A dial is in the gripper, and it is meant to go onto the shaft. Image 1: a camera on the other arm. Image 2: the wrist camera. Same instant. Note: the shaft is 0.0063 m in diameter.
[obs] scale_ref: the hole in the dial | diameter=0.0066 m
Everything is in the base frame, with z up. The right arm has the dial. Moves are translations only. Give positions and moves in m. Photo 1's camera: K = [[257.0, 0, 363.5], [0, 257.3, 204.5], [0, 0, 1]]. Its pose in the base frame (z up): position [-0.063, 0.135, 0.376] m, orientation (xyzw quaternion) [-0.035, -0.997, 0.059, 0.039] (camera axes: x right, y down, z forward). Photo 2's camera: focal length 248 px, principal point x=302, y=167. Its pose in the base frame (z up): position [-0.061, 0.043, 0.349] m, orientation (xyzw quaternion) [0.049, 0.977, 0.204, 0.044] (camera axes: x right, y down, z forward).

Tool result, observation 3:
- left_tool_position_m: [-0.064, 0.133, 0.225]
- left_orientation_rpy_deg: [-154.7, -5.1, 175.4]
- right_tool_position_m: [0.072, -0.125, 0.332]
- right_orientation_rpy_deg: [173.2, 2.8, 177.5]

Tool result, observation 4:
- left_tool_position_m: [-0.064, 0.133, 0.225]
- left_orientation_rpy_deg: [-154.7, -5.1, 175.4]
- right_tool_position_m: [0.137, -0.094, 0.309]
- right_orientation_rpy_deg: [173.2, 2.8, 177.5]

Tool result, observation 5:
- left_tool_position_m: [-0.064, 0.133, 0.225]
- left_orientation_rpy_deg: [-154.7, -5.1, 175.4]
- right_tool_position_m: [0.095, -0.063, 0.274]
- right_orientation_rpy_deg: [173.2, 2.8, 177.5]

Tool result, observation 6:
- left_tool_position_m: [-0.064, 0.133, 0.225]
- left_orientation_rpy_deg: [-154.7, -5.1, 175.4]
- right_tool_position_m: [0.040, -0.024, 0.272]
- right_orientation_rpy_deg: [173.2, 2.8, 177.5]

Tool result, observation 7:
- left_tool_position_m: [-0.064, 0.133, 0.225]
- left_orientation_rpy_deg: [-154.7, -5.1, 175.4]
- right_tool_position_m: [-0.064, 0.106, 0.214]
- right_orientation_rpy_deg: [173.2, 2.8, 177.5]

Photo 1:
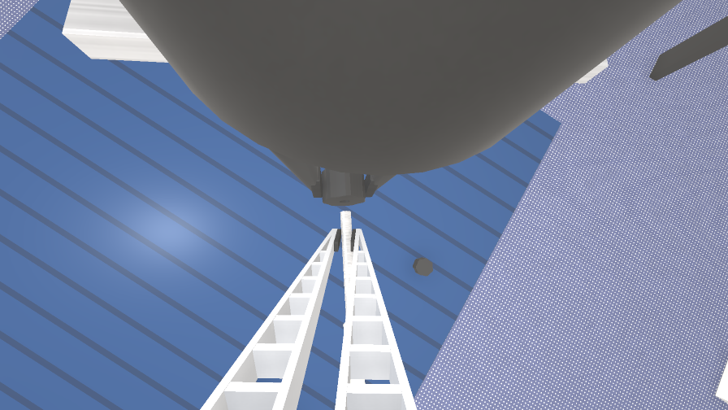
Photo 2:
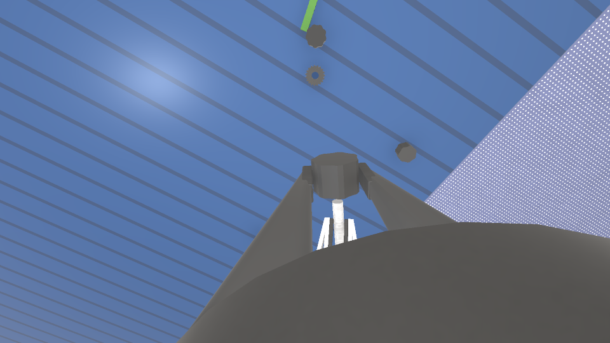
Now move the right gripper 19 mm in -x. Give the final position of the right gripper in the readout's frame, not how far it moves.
[-0.083, 0.106, 0.214]
